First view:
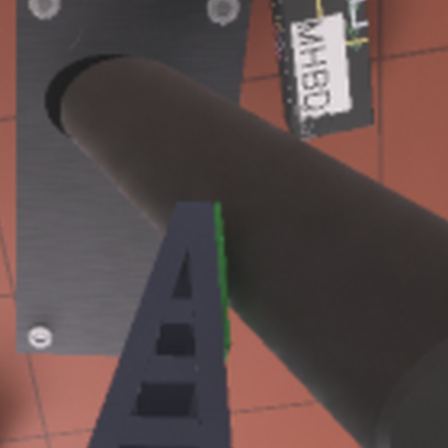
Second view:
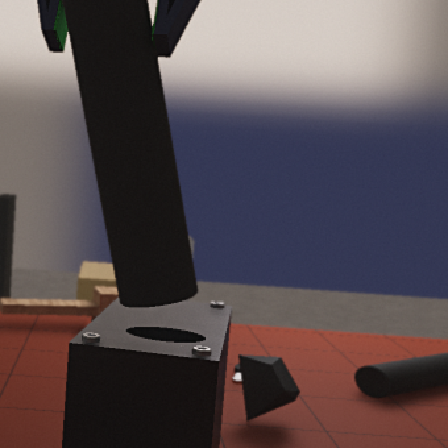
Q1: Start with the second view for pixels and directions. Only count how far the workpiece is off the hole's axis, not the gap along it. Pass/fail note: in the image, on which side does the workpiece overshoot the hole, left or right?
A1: Left
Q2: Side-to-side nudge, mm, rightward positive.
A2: 3.0 mm
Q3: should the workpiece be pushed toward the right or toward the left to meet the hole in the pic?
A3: toward the right
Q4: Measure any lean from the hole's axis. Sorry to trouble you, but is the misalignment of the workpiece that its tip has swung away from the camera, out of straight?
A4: Yes
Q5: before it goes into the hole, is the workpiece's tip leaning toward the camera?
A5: no
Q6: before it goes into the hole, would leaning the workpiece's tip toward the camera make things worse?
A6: no
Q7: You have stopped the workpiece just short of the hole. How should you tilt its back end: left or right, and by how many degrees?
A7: Right, 14°
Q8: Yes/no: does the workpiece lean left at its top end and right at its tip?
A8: yes
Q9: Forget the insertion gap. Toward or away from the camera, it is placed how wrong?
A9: Too much toward the camera
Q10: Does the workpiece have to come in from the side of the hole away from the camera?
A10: No
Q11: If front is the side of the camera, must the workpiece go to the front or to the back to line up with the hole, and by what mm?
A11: To the back, 2.7 mm.
